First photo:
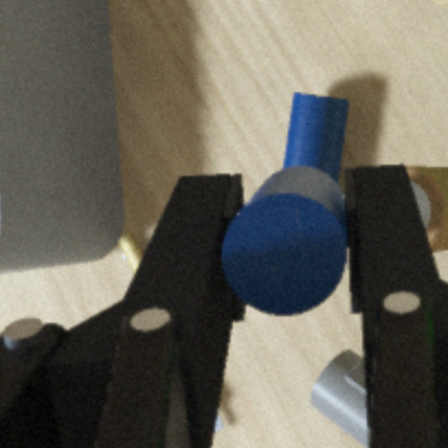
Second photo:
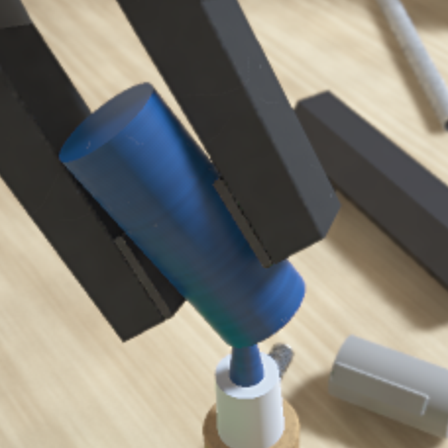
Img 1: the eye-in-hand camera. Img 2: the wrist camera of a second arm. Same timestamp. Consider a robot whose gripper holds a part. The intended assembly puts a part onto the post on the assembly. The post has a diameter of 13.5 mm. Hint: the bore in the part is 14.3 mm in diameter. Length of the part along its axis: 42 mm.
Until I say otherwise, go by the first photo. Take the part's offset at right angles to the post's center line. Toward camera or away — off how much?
4 mm away from the camera.
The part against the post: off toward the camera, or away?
away
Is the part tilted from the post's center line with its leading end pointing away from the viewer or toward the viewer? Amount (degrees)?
Away, 31°
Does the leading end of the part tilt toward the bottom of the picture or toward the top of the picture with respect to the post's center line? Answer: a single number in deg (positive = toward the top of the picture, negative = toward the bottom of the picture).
+8
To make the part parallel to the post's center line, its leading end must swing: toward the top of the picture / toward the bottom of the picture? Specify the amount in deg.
Down, 8°
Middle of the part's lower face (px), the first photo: (299, 212)
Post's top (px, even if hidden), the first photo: (336, 215)
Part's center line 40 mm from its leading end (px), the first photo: (286, 251)
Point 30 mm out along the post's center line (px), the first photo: (238, 221)
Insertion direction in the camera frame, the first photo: [0.45, 0.07, 0.89]
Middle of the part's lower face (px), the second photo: (263, 310)
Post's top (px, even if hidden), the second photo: (243, 334)
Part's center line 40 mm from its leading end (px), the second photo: (116, 134)
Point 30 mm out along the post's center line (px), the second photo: (233, 203)
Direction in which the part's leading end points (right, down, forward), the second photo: [0.54, 0.65, 0.54]
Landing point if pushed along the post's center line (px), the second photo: (265, 337)
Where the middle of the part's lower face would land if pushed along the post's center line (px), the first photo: (319, 211)
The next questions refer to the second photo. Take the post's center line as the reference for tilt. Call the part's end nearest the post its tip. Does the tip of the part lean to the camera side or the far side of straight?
It leans to the camera side, by 9°.
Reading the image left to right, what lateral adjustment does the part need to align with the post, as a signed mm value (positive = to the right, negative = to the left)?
-4 mm
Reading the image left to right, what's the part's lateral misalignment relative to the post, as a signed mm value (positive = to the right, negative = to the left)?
+4 mm
